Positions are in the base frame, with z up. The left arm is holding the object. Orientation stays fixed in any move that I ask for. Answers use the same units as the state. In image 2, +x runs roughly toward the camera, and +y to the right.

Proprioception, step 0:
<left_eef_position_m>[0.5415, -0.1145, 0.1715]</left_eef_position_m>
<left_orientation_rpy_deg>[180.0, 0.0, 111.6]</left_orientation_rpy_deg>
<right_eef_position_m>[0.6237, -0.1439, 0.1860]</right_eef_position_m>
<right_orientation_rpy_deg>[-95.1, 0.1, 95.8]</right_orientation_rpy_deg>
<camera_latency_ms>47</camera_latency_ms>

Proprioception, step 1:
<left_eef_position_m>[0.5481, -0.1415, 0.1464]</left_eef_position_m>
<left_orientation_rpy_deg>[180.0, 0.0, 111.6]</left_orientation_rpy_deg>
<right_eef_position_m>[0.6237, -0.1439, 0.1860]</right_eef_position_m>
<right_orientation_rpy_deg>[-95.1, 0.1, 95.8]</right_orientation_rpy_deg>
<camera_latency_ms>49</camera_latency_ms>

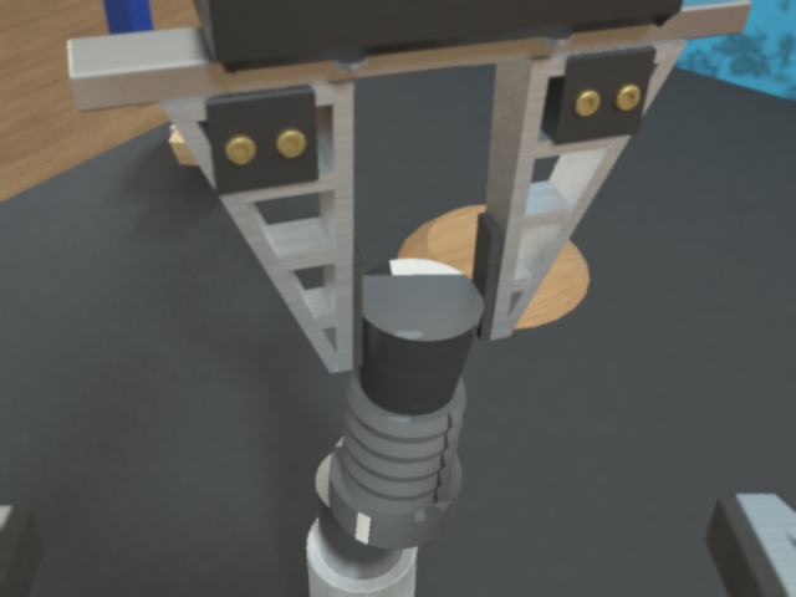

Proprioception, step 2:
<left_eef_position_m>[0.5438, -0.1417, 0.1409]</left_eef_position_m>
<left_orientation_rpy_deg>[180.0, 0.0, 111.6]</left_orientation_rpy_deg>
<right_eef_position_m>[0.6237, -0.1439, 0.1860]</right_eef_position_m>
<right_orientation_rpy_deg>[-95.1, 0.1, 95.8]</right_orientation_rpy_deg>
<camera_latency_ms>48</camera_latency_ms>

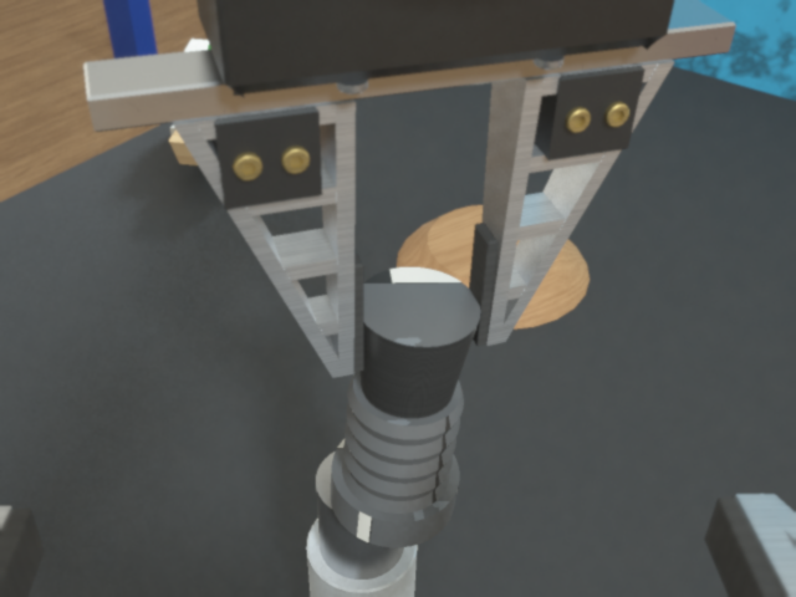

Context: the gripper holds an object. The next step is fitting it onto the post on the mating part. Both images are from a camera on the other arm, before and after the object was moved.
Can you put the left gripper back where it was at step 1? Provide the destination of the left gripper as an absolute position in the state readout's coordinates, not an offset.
[0.5481, -0.1415, 0.1464]

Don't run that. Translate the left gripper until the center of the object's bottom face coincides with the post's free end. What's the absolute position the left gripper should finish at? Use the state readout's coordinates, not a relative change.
[0.5375, -0.1504, 0.1388]
